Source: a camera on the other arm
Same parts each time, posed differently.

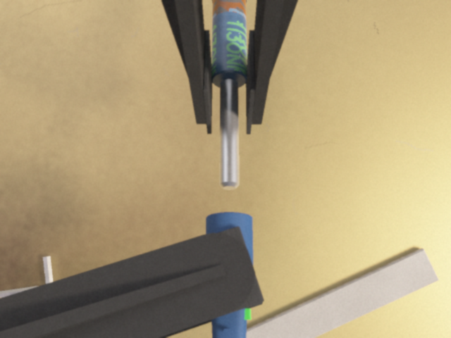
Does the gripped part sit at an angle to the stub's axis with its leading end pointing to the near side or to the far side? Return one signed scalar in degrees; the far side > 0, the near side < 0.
0
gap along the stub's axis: 9.8 mm

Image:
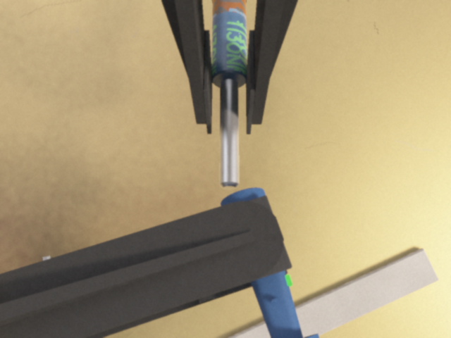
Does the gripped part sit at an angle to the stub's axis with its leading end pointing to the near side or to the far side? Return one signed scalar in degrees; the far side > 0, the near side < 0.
2
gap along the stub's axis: 3.1 mm

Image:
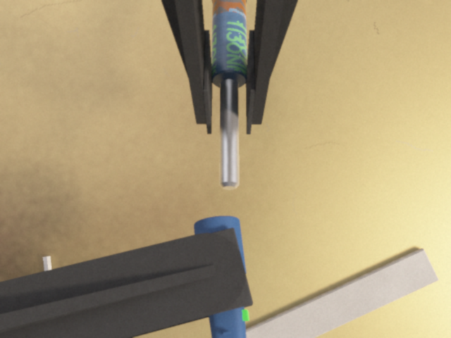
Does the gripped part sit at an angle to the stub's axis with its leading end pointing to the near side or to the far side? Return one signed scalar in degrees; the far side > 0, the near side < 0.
2
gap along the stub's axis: 11.0 mm

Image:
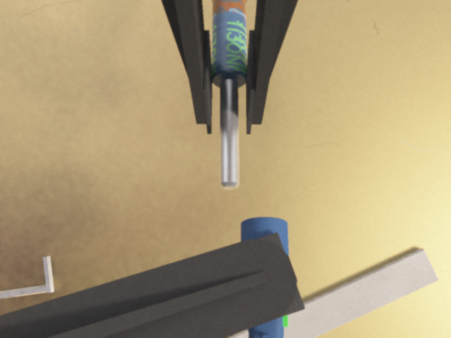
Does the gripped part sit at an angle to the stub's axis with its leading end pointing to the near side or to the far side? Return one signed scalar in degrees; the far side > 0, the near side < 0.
3
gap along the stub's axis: 11.7 mm

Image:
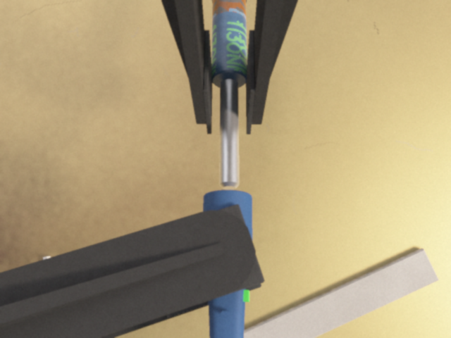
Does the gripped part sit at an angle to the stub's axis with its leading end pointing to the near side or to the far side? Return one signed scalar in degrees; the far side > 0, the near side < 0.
-1
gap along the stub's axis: 5.1 mm
